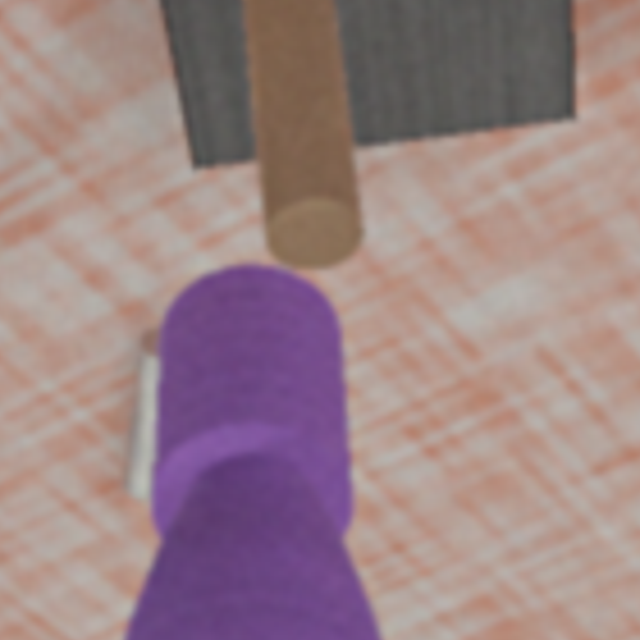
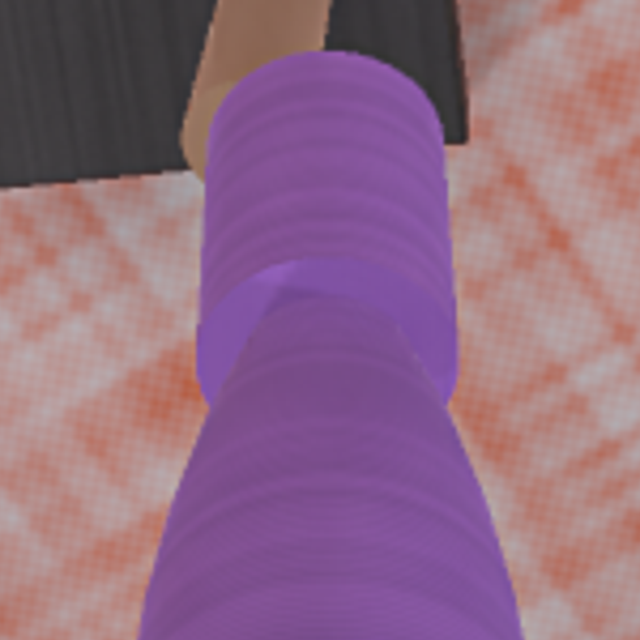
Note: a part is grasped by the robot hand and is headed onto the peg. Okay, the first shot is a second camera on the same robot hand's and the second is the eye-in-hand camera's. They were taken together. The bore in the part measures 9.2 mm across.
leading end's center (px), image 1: (251, 339)
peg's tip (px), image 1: (314, 235)
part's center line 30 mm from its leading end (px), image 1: (252, 577)
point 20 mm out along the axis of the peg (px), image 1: (334, 416)
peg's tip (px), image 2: (244, 139)
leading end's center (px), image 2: (325, 148)
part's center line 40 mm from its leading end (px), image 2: (329, 582)
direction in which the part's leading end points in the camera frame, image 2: [0.01, -0.52, 0.85]
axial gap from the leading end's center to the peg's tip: 8.9 mm
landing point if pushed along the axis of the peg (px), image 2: (332, 101)
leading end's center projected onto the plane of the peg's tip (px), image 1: (244, 262)
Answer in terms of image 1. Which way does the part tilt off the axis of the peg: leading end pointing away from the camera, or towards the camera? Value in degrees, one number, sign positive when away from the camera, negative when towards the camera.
14
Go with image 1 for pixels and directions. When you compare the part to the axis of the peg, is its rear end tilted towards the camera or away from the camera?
towards
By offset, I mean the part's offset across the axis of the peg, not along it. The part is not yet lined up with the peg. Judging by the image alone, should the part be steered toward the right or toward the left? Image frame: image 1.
Toward the right
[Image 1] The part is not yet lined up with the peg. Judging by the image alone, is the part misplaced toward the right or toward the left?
Toward the left
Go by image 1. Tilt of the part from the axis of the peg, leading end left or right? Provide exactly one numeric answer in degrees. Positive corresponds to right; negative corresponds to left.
2
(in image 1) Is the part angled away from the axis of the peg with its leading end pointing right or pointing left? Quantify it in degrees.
right, 2°
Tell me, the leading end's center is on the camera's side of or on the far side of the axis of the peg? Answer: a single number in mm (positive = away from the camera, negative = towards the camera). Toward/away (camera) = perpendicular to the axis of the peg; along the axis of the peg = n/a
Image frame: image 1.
2.4
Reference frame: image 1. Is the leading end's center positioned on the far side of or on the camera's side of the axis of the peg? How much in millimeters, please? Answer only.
far side, 2.4 mm
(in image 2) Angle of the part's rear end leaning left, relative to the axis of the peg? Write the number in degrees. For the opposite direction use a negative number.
-5
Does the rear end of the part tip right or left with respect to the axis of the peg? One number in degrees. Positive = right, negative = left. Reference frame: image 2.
5
